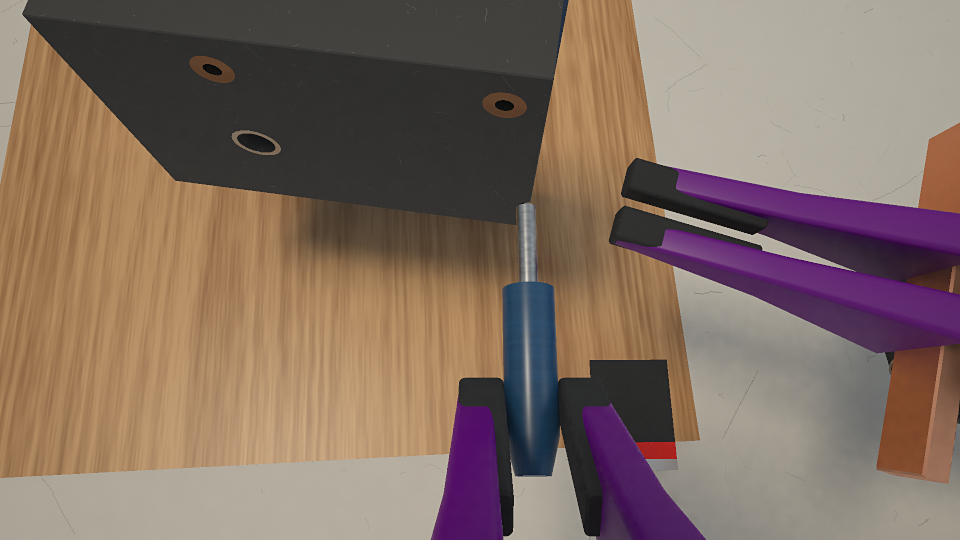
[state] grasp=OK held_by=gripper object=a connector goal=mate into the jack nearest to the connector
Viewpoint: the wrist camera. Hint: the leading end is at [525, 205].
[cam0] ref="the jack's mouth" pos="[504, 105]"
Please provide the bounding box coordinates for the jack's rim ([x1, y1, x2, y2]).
[494, 99, 514, 110]
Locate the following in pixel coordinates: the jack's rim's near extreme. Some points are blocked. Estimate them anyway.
[505, 100]
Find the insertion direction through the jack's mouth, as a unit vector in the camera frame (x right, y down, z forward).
[0.14, -0.94, 0.32]
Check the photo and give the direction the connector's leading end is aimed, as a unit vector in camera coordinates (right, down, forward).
[0.00, -0.94, 0.33]
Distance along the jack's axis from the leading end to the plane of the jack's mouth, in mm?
22.7 mm
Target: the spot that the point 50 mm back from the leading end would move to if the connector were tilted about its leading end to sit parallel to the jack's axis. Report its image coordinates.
[493, 456]
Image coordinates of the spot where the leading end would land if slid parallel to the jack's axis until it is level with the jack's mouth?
[537, 109]
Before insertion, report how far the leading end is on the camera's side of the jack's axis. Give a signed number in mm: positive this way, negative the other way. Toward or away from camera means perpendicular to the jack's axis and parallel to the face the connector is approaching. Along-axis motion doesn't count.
0.3
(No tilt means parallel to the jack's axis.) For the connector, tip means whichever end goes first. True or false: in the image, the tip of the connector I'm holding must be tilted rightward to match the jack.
True
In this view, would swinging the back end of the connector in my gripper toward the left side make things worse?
No
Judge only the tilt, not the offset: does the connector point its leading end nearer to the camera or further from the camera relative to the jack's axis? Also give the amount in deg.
0°
